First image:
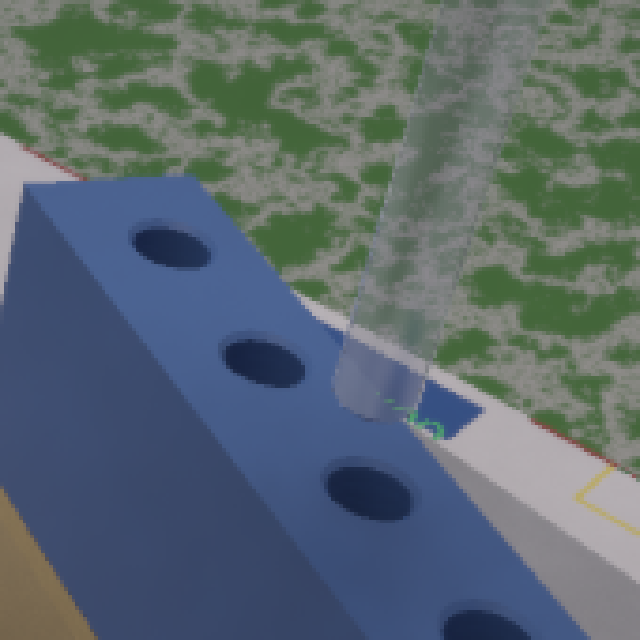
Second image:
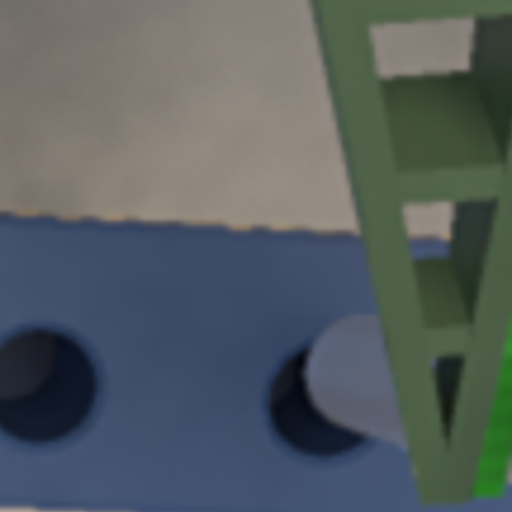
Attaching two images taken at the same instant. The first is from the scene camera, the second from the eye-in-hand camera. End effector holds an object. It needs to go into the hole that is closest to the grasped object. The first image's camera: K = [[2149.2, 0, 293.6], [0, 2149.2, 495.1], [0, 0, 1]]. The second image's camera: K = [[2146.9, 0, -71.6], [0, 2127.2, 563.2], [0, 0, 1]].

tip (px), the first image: (374, 397)
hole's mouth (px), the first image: (371, 488)
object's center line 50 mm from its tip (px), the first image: (462, 108)
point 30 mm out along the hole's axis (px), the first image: (424, 326)
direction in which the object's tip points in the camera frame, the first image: [-0.21, 0.73, 0.65]
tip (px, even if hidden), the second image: (363, 371)
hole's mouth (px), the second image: (327, 402)
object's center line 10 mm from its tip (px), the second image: (381, 375)
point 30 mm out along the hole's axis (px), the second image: (391, 434)
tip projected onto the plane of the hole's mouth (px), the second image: (326, 356)
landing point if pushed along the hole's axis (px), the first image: (343, 495)

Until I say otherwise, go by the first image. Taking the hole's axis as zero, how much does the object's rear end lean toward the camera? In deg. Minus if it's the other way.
+5

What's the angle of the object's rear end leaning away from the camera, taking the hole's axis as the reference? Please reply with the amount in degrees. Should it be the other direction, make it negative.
-5

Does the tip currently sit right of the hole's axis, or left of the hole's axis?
left

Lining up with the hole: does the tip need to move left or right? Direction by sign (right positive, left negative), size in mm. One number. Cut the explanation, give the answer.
+4

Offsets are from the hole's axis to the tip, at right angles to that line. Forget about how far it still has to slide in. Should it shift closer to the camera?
No

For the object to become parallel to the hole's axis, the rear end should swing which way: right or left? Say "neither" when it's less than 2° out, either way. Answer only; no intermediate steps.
neither

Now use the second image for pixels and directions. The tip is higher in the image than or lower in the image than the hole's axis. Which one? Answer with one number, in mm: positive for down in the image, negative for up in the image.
-6

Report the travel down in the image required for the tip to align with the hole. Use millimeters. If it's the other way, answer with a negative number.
+6
